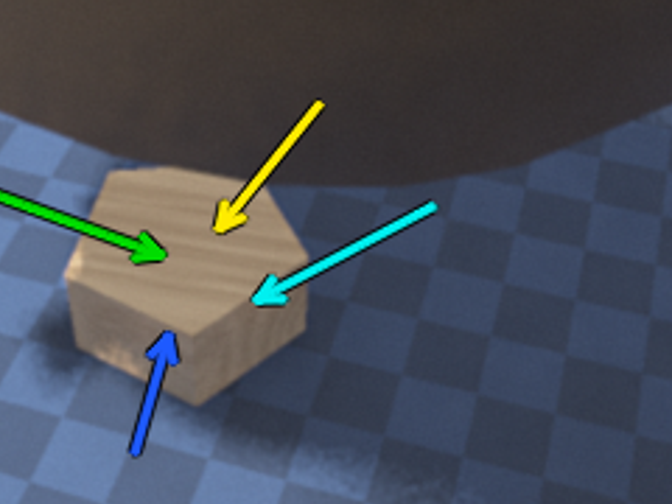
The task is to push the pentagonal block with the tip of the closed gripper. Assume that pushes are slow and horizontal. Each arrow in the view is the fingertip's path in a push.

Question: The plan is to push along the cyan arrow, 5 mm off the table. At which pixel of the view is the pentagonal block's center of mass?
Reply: (187, 274)

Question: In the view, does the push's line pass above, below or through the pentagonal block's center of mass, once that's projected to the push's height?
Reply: Below it

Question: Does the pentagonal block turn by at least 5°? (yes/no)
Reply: yes
